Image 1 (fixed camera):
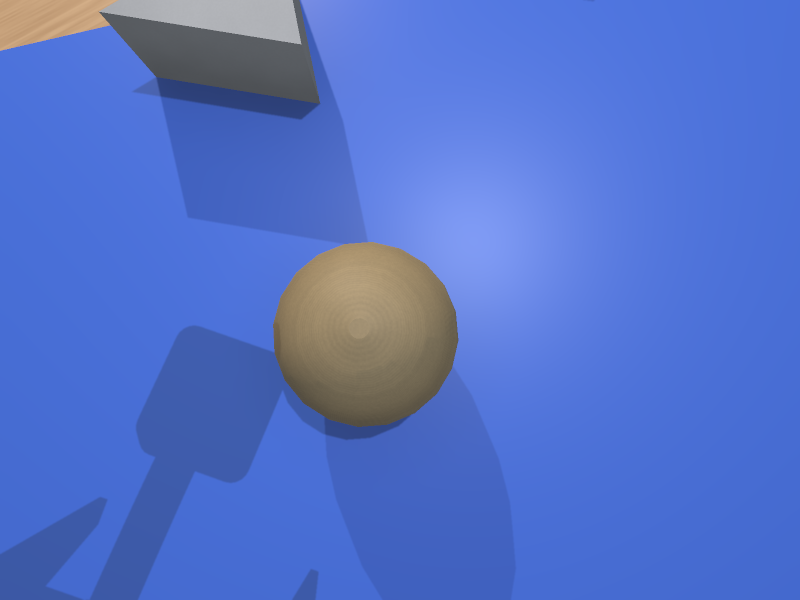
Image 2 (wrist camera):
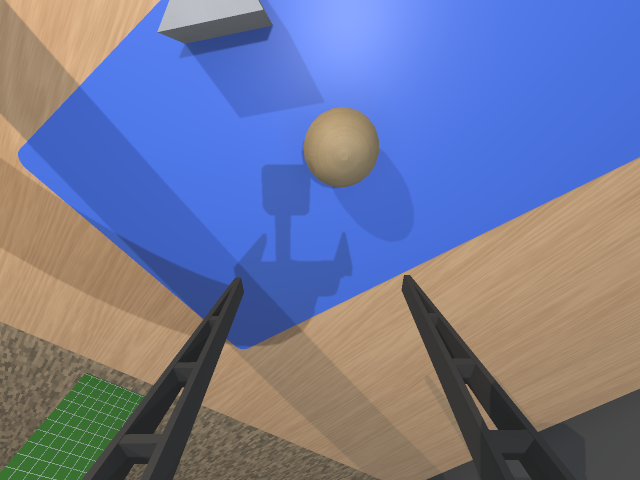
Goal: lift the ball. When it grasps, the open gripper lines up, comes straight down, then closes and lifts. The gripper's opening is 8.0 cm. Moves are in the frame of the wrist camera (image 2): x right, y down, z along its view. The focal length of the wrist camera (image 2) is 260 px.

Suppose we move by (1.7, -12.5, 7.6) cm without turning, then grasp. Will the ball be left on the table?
Yes
